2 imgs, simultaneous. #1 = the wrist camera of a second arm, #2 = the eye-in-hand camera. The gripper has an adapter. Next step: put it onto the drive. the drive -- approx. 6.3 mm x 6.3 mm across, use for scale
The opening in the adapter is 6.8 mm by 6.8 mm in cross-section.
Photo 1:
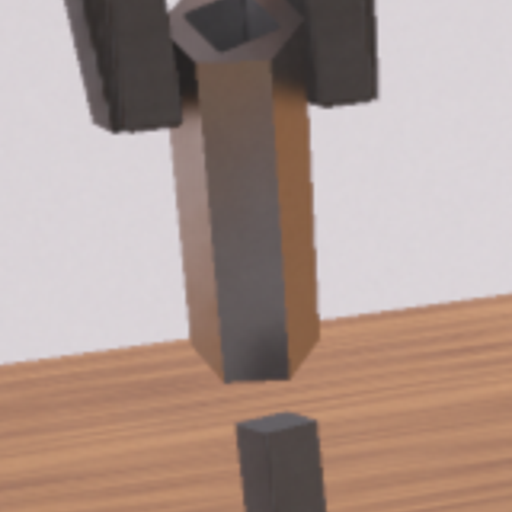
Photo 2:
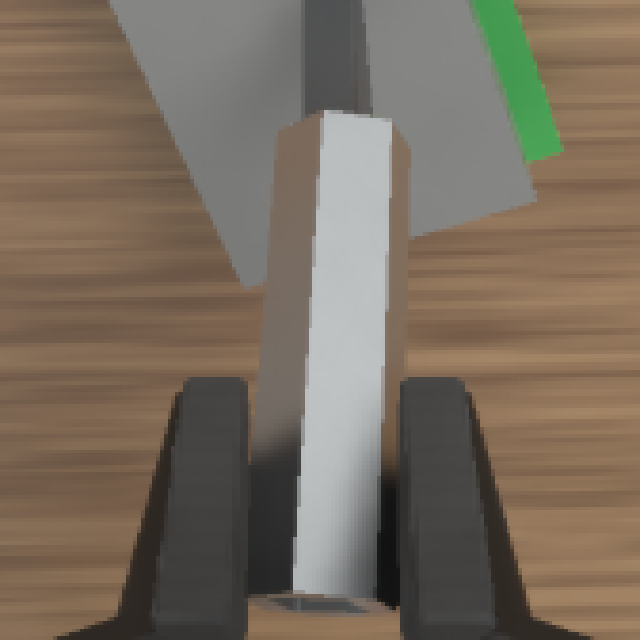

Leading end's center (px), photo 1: [255, 343]
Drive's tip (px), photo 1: [275, 422]
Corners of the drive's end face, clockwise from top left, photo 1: [232, 423], [286, 411], [319, 420], [265, 433]
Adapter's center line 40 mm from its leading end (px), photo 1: [232, 36]
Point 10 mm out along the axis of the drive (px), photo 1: [265, 325]
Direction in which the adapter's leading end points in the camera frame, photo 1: [-0.04, 0.64, 0.77]
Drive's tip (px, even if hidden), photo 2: [341, 164]
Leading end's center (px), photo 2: [344, 137]
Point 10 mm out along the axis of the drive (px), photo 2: [343, 221]
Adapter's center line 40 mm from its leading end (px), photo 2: [320, 582]
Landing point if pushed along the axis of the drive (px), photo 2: [343, 101]
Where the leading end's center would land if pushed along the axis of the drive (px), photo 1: [262, 406]

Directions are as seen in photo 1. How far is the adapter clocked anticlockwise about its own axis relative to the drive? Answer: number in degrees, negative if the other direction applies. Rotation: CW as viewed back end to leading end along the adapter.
-2

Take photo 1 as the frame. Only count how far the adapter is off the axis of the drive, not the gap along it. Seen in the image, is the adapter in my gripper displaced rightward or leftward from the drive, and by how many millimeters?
Leftward, 1.2 mm

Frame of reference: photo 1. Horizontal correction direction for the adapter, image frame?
right

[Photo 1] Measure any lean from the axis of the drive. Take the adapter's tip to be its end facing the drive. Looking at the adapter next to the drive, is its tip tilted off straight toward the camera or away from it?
Its tip is tilted off away from the camera.

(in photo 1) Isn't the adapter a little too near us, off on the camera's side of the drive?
No

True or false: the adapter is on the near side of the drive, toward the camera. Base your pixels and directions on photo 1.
False

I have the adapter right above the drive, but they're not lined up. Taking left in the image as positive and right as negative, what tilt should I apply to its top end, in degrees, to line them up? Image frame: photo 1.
2°
